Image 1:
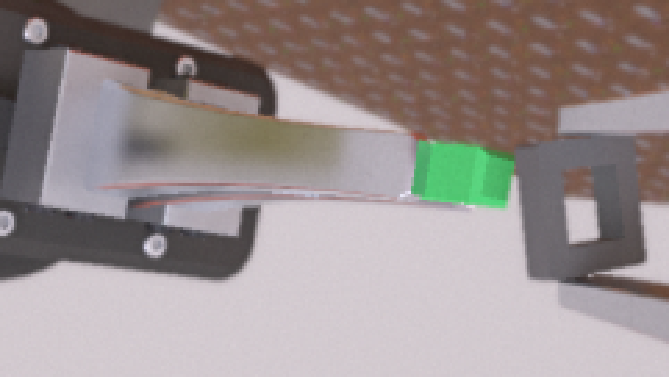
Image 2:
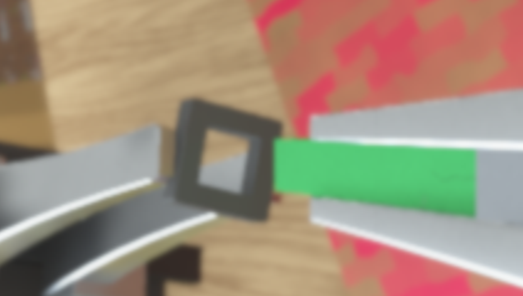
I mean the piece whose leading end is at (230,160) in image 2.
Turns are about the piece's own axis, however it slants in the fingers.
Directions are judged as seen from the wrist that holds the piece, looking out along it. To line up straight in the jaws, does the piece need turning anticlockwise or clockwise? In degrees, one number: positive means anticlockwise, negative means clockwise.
-4
